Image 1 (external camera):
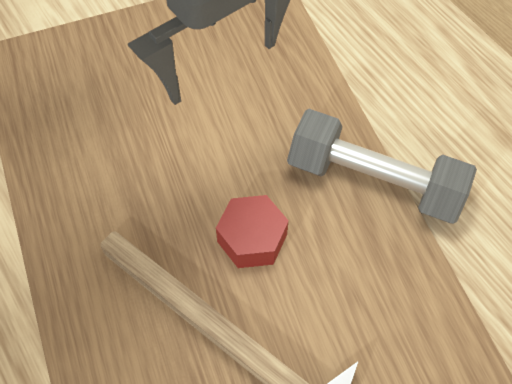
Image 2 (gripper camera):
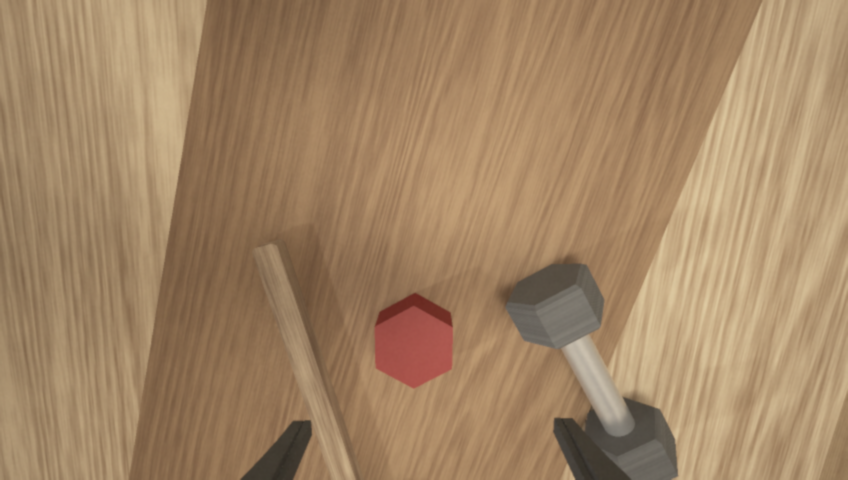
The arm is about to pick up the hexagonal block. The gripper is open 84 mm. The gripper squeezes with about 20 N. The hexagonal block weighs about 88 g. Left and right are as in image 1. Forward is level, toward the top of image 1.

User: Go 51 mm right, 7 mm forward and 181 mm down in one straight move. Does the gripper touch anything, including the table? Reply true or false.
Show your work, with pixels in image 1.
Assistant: Path of the gripper's tip: [224, 72] to [281, 183]
Height above the table: 192 mm to 11 mm
After 139 mm, a finger hits the dumbbell at [305, 137].
Answer: true
